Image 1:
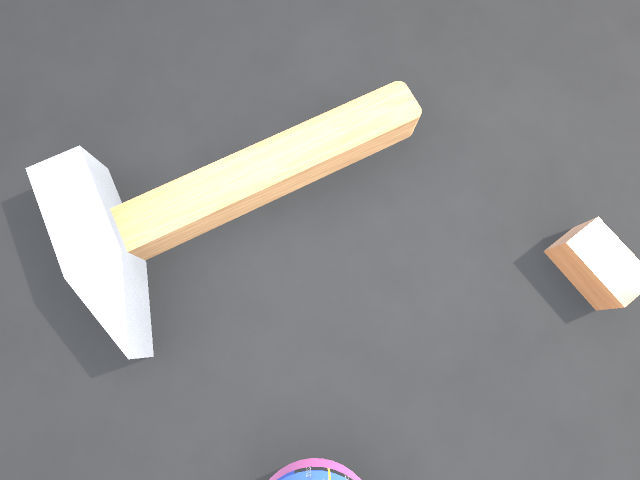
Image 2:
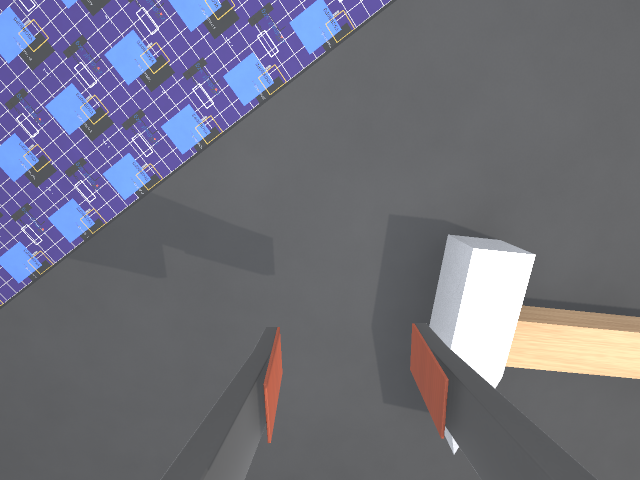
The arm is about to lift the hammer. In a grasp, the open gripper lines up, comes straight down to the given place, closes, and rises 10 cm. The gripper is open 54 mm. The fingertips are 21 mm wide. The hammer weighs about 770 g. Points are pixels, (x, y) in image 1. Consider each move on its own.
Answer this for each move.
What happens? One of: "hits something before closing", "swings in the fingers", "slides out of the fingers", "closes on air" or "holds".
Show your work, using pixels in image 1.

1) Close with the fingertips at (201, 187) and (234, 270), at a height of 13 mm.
Way in: a finger hits the hammer at (179, 188).
Answer: hits something before closing

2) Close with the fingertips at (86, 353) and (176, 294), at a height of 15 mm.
Way in: clear.
The fingers overlap it by 15 mm from their tips.
Width at the pads: 17 mm
Once gripped, the pads press on it about 15° from head-on.
Weight: about 770 g
Center of mass: (114, 232), 53 mm horizontally from the middle of where it's gripped
That's more twist than the pads can resist.
Answer: swings in the fingers
